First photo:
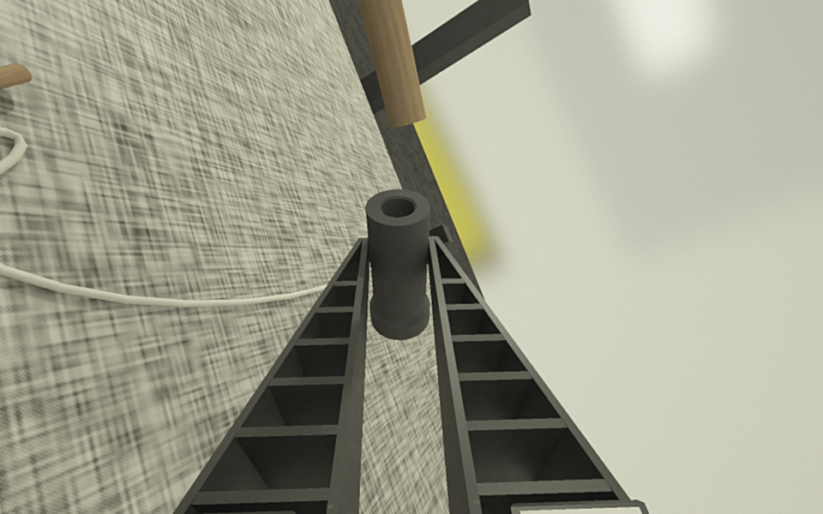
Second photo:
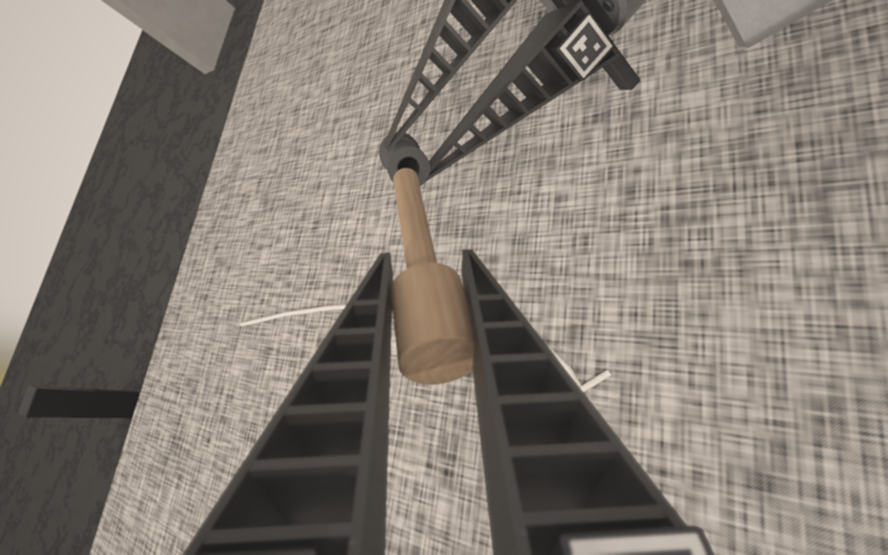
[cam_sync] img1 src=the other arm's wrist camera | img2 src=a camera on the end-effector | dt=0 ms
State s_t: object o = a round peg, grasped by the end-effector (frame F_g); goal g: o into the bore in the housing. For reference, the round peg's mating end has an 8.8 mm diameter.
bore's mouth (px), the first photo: (397, 206)
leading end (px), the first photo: (407, 122)
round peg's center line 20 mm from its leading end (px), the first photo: (385, 25)
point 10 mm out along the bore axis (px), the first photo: (397, 172)
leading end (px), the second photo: (405, 179)
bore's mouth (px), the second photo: (409, 168)
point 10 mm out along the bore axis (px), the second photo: (411, 173)
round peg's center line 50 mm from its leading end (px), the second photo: (424, 276)
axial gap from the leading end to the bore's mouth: 22.0 mm
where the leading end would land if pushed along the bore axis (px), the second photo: (400, 168)
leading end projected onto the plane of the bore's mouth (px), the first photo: (407, 201)

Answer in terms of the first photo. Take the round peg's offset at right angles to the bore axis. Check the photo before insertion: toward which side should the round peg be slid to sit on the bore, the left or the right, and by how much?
The left, 2.7 mm

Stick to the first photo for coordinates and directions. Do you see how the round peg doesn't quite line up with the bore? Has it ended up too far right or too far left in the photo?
It's ended up too far right.

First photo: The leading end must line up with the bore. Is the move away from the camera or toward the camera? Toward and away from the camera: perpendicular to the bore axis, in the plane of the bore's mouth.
toward

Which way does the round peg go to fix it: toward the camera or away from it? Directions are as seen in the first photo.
Toward the camera, 2.3 mm.

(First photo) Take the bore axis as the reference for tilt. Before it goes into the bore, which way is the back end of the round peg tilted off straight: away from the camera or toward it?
The back end is tilted 15° away from the camera.

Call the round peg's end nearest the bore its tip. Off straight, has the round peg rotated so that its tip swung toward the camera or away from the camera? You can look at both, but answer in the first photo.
Toward the camera

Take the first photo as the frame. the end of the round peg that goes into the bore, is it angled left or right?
right

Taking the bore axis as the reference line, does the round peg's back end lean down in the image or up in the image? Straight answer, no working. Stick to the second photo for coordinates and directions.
down
